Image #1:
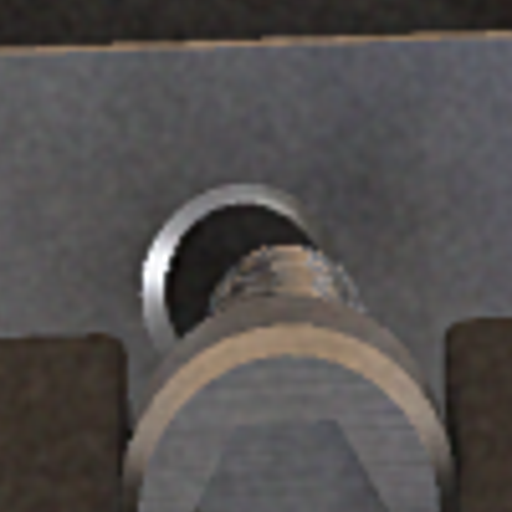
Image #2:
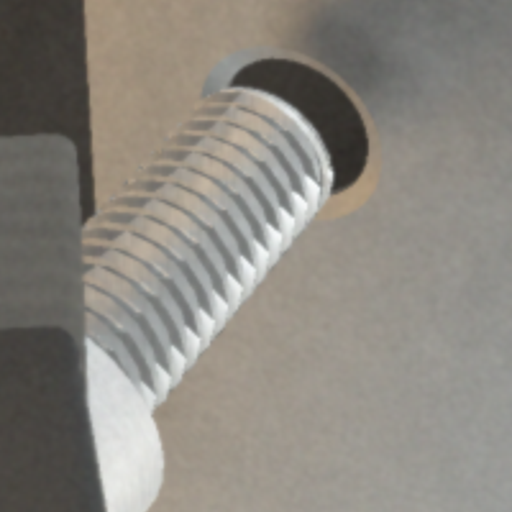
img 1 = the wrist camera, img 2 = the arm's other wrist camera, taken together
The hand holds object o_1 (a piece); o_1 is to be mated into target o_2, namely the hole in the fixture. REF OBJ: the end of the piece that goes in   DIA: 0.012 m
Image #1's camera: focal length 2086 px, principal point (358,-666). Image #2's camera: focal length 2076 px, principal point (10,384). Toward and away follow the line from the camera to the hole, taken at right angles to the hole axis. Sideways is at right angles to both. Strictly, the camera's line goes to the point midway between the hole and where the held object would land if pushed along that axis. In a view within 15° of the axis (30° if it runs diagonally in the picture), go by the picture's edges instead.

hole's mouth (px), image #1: (243,291)
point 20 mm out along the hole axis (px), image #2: (156,288)
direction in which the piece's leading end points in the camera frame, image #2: [0.54, -0.60, 0.59]

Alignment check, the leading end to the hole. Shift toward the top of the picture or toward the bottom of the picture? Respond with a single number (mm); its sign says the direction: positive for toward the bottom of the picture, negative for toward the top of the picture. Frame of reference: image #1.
-1

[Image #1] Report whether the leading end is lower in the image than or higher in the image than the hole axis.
lower
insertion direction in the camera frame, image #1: [-0.04, 0.21, 0.98]
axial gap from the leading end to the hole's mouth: 7 mm
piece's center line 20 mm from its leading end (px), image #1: (286,412)
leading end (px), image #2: (261,154)
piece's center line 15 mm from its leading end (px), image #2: (157,273)
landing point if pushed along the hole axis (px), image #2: (303,105)
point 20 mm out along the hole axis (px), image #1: (239,365)
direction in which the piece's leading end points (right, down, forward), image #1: [-0.04, 0.21, 0.98]
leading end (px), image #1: (285,329)
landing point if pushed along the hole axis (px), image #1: (284,306)
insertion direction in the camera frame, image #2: [0.54, -0.60, 0.59]
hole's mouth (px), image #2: (288,135)
